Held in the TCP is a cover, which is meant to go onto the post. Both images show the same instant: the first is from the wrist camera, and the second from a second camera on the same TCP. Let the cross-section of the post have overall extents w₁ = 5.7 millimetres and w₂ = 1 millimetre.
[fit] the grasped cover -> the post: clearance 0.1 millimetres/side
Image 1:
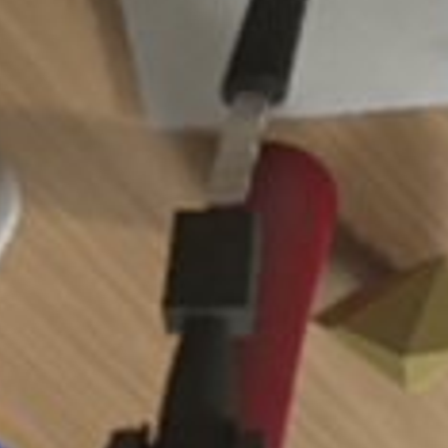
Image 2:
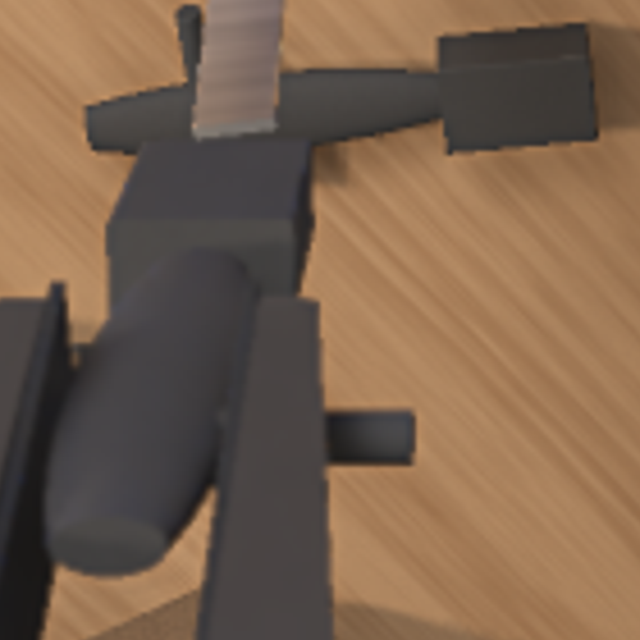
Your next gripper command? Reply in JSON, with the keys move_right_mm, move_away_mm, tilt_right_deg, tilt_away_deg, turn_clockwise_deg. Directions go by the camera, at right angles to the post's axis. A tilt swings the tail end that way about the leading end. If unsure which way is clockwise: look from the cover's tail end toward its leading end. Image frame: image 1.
{"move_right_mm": 0.0, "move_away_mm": 0.1, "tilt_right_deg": -7, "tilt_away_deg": -19, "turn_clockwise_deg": -7}
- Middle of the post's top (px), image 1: (223, 199)
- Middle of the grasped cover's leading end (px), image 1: (217, 222)
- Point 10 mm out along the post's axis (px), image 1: (213, 236)
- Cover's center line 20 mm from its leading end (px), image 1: (204, 344)
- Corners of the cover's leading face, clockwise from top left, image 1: (173, 207), (257, 207), (260, 237), (179, 236)
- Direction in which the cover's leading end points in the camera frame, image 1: [0.01, -0.75, 0.66]
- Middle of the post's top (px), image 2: (234, 128)
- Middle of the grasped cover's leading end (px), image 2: (228, 187)
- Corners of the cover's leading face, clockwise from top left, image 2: (141, 139), (313, 138), (314, 235), (143, 236)
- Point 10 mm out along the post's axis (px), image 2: (225, 221)
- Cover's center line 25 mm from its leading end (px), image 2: (183, 322)
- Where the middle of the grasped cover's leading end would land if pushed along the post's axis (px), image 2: (234, 129)
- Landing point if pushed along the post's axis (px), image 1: (224, 199)
